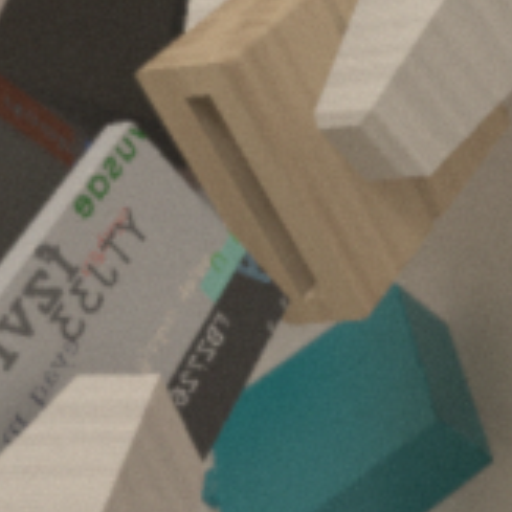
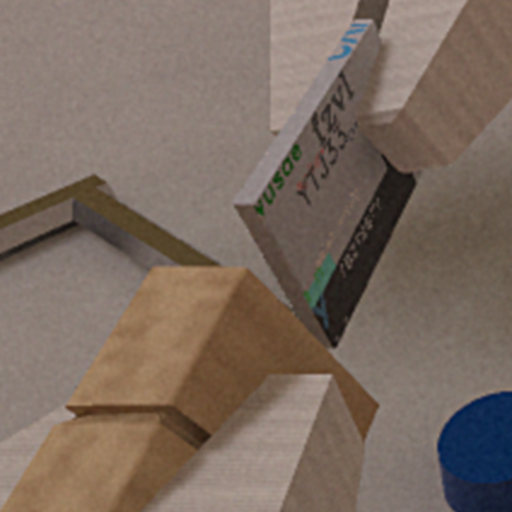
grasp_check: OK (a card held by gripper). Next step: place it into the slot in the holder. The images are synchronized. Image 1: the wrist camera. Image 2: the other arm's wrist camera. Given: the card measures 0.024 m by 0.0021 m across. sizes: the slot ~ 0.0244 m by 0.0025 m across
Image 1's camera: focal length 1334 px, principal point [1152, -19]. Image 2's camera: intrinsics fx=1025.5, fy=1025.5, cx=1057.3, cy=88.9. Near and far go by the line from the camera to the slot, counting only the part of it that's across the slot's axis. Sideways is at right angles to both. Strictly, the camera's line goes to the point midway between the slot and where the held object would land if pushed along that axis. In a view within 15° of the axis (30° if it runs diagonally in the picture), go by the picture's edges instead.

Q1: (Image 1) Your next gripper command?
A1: Tilt the card's tail end 10° left, pivoting on its leading end. Twist it 2° clockwise, as seen from its tail end. Shift the card 2.3 mm right and 1.8 mm to the far side. Then push it straight in.
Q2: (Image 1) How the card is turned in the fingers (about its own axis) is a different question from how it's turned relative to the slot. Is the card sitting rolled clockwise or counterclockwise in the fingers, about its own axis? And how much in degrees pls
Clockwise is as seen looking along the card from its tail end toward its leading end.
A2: 13° counterclockwise
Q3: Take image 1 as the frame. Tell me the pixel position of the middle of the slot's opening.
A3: [258, 202]
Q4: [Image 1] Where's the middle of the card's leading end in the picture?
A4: [206, 217]
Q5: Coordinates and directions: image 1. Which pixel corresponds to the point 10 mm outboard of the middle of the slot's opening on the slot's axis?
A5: [190, 274]
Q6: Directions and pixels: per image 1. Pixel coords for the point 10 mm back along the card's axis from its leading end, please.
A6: [148, 306]
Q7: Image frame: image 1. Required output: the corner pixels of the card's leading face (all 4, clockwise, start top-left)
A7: [108, 124], [132, 120], [292, 298], [271, 302]
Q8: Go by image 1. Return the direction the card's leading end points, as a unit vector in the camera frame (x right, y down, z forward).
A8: [-0.08, -0.61, 0.79]
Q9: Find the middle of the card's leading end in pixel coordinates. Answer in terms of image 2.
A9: [287, 282]
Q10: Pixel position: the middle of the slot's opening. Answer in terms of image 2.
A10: [277, 344]
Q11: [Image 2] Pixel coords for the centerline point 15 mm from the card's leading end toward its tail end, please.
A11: [342, 183]
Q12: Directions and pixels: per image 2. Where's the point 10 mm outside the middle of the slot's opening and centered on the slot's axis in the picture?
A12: [318, 263]
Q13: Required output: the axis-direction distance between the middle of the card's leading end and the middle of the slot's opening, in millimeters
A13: 5.8
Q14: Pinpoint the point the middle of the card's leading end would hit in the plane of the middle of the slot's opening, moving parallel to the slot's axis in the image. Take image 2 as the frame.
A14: [262, 330]
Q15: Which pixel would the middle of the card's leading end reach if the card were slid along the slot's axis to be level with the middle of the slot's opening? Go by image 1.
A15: [245, 177]
